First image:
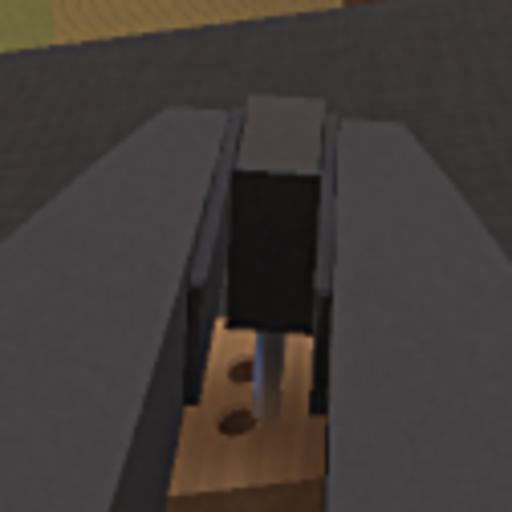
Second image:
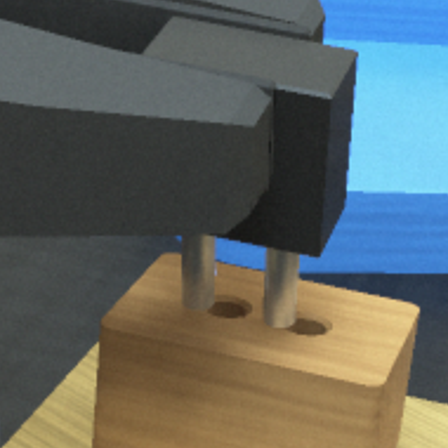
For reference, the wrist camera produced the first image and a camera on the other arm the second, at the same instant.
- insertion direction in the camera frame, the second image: [-0.13, 0.90, 0.41]
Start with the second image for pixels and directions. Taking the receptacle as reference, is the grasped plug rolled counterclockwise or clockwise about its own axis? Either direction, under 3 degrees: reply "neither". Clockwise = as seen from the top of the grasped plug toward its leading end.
neither
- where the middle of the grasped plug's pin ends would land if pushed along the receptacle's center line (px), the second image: (236, 325)
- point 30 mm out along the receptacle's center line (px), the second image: (300, 12)
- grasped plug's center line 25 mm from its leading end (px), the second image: (247, 73)
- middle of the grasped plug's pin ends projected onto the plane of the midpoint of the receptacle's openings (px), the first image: (272, 400)
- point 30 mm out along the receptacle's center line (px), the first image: (203, 113)
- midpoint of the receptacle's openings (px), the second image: (265, 315)
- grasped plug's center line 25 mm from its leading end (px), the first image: (281, 147)
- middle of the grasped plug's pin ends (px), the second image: (238, 309)
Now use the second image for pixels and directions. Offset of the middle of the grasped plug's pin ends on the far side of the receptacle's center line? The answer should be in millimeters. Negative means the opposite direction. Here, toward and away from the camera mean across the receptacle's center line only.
-3
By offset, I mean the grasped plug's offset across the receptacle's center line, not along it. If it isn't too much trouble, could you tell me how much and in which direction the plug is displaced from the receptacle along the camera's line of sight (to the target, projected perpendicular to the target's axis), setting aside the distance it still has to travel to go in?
3 mm toward the camera
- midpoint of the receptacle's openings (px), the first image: (241, 392)
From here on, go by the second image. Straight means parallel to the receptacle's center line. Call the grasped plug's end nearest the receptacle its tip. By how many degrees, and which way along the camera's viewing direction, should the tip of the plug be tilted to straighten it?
11° toward the camera
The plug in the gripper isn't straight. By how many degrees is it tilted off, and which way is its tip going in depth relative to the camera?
11°, tip away from the camera
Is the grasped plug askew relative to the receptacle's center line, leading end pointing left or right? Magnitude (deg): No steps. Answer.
right, 3 degrees
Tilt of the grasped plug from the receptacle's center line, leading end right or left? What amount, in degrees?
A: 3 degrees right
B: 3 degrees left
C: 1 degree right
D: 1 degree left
A
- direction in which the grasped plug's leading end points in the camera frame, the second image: [-0.08, 0.82, 0.57]
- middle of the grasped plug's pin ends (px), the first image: (269, 384)
